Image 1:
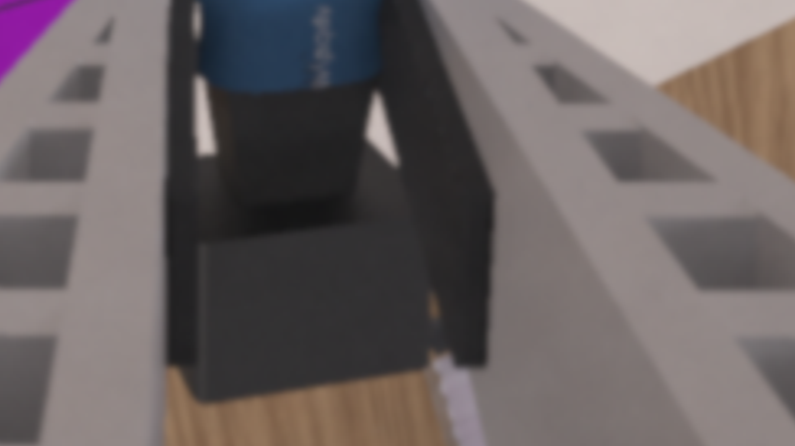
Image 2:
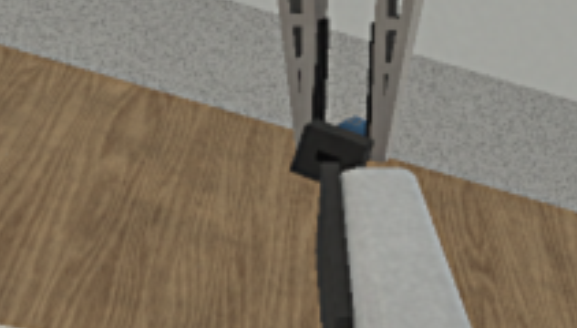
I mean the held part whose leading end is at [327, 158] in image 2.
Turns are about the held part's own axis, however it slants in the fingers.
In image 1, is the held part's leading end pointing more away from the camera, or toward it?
Away
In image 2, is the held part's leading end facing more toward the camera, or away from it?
Toward
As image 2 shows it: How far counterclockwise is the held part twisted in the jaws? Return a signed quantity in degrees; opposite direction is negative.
-16
